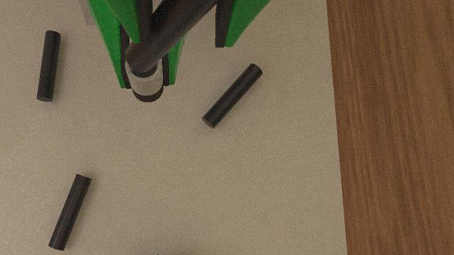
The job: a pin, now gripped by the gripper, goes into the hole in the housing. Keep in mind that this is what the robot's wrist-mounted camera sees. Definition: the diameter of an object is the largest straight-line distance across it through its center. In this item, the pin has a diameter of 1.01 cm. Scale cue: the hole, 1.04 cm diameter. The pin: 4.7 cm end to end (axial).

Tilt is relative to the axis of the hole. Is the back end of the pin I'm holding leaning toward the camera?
Yes.

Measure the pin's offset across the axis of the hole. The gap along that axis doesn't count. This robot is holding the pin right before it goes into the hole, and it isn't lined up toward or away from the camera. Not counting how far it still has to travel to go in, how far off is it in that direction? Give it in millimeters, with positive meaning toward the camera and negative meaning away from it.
+1.5 mm

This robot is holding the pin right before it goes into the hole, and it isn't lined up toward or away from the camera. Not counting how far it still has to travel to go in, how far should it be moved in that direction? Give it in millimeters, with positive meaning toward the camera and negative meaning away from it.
-1.5 mm

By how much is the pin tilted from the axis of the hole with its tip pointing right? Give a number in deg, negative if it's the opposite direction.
-24

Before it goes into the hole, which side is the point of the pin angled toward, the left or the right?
It's angled toward the left.

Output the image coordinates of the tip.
(140, 57)

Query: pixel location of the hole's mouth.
(143, 64)

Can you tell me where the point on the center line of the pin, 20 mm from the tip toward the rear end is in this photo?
(163, 30)

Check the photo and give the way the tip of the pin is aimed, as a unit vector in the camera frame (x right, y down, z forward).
[-0.42, 0.13, 0.90]

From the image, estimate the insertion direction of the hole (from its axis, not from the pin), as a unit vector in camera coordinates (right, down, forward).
[0.00, 0.18, 0.98]

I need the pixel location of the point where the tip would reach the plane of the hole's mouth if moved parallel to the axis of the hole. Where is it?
(142, 68)

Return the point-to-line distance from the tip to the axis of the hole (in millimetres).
1.6

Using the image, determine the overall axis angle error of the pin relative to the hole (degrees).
25
